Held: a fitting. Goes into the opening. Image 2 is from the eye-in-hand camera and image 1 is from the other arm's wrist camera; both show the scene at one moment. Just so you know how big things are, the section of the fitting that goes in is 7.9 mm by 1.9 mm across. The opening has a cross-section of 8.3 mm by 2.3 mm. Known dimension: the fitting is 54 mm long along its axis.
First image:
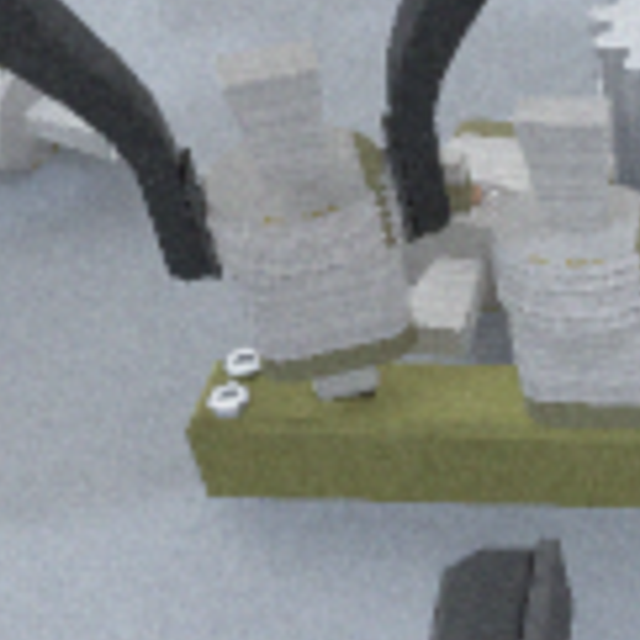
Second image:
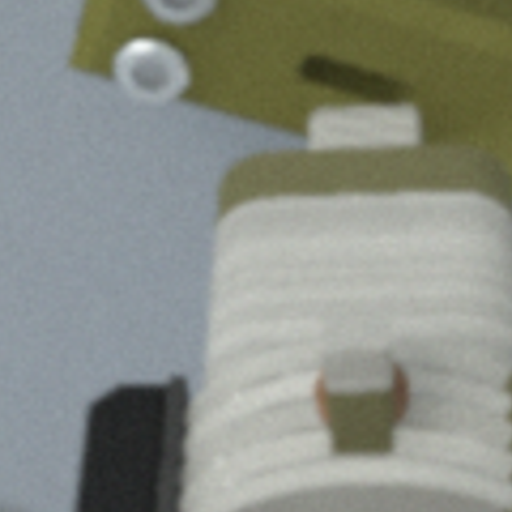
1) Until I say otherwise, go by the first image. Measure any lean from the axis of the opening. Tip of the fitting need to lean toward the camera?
Yes
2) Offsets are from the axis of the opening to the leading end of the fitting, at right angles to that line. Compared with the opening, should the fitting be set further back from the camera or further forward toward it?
Further back
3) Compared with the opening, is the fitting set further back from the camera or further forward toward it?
Further forward
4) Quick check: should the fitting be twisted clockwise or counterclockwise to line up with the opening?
clockwise
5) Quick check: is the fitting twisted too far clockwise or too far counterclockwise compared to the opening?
counterclockwise
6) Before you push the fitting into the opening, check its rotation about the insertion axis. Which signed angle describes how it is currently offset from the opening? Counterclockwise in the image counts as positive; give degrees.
+23°
